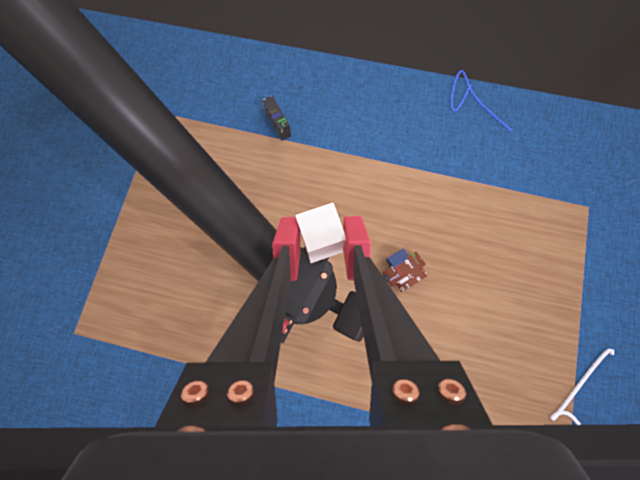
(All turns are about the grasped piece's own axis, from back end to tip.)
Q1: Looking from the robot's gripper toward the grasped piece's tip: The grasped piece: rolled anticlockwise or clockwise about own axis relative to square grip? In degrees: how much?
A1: 19° anticlockwise
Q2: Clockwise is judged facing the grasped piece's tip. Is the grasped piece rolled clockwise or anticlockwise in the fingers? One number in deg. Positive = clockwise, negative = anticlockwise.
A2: 19
